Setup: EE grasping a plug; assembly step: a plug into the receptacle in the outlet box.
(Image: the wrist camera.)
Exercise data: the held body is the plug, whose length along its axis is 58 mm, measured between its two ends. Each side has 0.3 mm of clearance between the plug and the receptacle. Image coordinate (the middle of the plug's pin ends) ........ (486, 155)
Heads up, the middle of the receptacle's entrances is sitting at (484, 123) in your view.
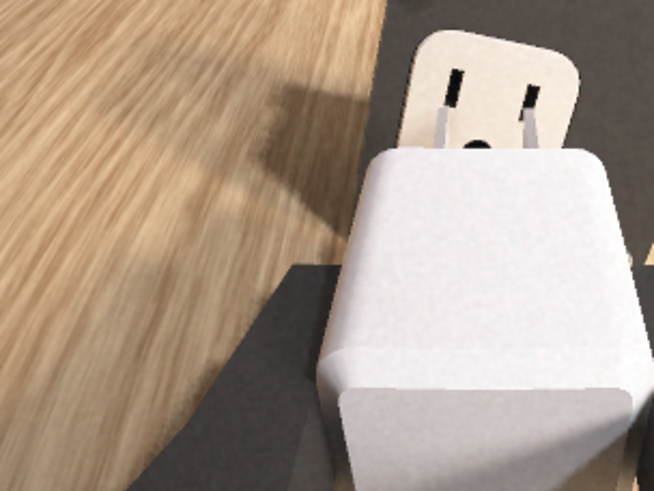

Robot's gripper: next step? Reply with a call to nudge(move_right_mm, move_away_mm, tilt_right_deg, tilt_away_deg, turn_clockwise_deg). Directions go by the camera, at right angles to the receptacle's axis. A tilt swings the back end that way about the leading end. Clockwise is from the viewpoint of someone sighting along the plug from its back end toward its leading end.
nudge(-0.2, 0.2, 0, 0, 13)

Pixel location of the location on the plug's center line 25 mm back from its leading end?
(485, 252)

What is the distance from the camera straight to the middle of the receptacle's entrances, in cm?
12.8 cm

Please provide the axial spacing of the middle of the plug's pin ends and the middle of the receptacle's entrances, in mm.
11.4

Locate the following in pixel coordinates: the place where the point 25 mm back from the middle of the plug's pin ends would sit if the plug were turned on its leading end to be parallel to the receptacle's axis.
(485, 252)

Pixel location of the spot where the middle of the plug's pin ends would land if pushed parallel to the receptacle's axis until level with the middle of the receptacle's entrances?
(486, 122)
